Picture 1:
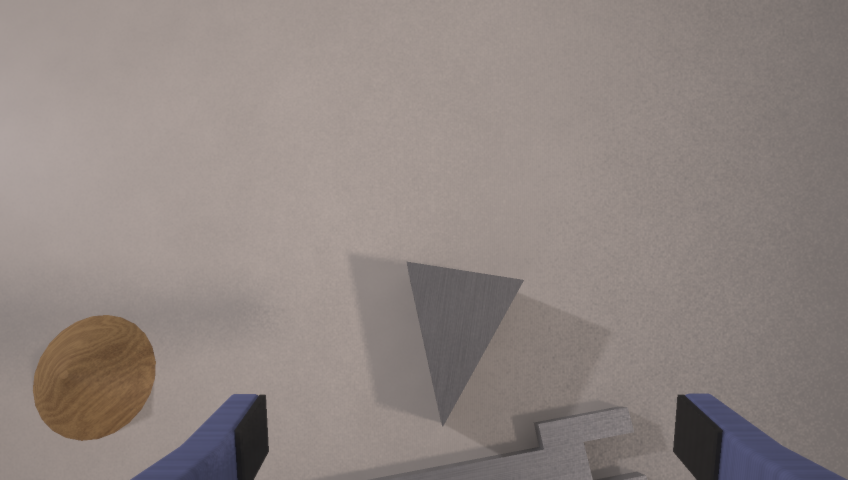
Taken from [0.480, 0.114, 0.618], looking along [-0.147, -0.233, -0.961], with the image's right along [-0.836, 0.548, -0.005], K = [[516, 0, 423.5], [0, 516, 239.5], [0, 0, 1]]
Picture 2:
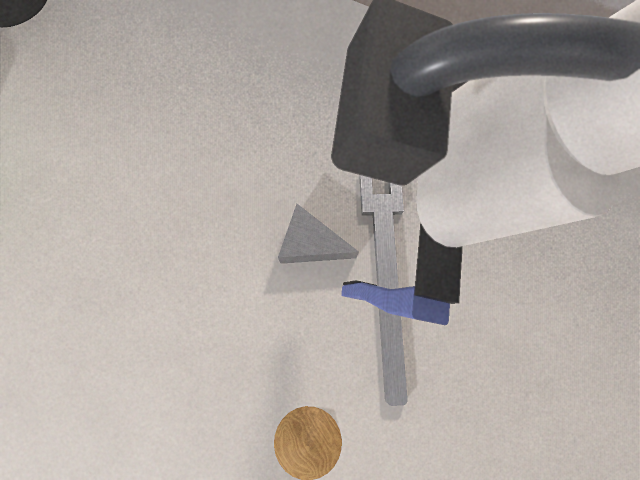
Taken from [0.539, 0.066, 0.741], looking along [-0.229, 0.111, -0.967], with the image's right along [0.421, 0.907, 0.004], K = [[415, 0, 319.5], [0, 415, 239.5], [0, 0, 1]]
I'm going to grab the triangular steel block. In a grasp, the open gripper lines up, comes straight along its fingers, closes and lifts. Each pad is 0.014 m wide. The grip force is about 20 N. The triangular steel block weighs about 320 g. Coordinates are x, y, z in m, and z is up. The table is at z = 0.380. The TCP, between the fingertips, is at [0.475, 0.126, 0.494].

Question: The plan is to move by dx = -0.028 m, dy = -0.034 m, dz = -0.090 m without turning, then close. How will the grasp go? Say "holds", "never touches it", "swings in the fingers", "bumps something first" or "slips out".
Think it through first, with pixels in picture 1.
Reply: Open fingertips: [350, 298] and [571, 298]
Their height above the table: 0.024 m
Way in: clear.
The fingers overlap it by 0.005 m from their tips.
They meet a corner or a slope.
That's too steep for friction to hold.
Answer: slips out

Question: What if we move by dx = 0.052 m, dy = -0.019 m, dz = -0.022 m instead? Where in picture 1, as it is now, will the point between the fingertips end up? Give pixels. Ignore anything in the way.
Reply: [257, 467]

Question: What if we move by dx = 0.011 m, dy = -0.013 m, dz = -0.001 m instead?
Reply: [399, 400]

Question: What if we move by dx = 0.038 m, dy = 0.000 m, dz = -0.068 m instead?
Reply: [363, 473]

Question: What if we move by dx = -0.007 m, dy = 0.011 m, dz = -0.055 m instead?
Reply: [493, 427]
